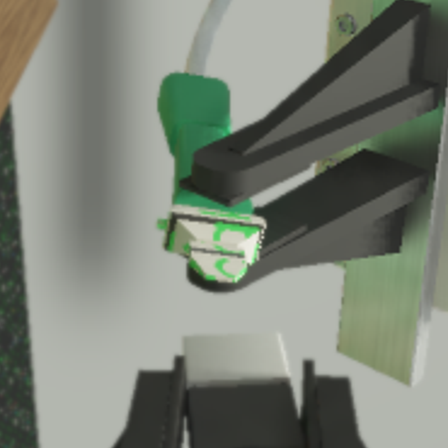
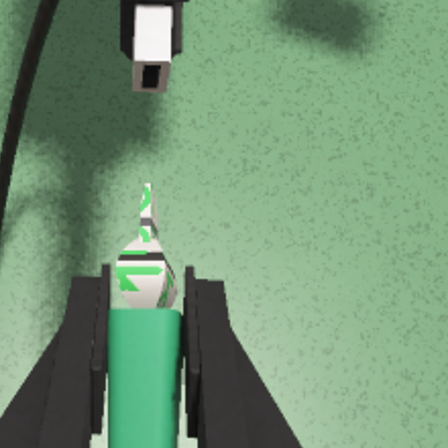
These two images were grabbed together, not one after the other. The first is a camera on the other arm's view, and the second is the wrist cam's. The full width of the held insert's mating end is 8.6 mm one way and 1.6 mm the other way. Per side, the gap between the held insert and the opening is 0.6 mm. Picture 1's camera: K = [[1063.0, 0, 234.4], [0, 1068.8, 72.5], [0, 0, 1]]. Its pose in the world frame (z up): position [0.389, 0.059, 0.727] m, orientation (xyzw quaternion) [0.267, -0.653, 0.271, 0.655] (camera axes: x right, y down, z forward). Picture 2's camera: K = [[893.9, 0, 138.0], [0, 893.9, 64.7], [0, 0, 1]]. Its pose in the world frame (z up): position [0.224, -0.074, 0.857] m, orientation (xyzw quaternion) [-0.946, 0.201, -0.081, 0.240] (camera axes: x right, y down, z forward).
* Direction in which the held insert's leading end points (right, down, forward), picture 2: [0.03, -0.91, 0.42]
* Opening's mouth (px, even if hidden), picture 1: (230, 353)
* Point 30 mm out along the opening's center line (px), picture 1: (213, 244)
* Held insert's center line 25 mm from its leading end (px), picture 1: (209, 204)
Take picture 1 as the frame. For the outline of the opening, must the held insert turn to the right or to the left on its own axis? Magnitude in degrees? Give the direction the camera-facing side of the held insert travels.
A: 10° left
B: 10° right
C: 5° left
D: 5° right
A
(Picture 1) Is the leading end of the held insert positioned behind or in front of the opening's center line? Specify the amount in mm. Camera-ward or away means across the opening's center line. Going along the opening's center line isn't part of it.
In front, 0.3 mm
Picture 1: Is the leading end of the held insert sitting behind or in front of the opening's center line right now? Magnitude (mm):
In front, 0.3 mm
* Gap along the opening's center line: 18.9 mm
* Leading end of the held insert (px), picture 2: (150, 187)
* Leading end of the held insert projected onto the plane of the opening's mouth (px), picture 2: (152, 76)
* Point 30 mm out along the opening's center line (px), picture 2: (146, 259)
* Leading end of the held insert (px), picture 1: (220, 278)
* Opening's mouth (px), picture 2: (150, 77)
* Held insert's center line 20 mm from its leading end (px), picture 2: (146, 319)
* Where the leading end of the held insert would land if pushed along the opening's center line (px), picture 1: (232, 351)
